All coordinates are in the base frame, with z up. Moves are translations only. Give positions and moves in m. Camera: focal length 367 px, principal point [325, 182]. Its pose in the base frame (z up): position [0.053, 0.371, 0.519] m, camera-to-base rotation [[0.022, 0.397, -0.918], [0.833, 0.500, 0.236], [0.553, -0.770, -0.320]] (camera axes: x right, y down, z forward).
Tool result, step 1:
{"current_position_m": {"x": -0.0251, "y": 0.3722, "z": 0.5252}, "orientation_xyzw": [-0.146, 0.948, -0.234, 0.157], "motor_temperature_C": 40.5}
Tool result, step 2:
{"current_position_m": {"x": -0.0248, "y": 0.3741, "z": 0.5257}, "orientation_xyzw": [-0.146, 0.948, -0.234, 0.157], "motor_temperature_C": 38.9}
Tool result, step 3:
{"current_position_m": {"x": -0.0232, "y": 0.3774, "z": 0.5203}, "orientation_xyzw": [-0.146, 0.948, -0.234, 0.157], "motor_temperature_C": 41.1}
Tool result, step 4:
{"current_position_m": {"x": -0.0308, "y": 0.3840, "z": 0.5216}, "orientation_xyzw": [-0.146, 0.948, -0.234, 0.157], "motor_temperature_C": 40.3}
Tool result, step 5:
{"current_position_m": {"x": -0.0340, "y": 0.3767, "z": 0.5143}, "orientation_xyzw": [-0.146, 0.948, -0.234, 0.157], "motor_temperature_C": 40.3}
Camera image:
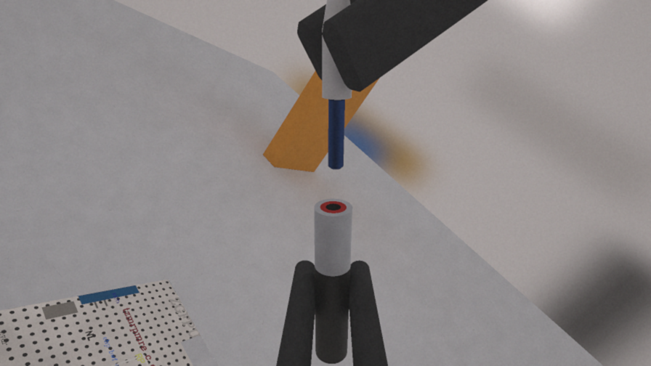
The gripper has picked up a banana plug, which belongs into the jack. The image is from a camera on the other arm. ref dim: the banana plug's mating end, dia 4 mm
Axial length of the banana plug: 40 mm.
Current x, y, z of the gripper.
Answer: {"x": -0.0340, "y": 0.3767, "z": 0.5143}
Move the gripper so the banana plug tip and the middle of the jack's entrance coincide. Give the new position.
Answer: {"x": -0.0351, "y": 0.3829, "z": 0.5041}
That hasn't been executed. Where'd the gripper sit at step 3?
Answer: {"x": -0.0232, "y": 0.3774, "z": 0.5203}
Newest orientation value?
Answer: [-0.146, 0.948, -0.234, 0.157]
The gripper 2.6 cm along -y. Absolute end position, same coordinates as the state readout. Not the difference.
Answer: {"x": -0.0340, "y": 0.3507, "z": 0.5143}
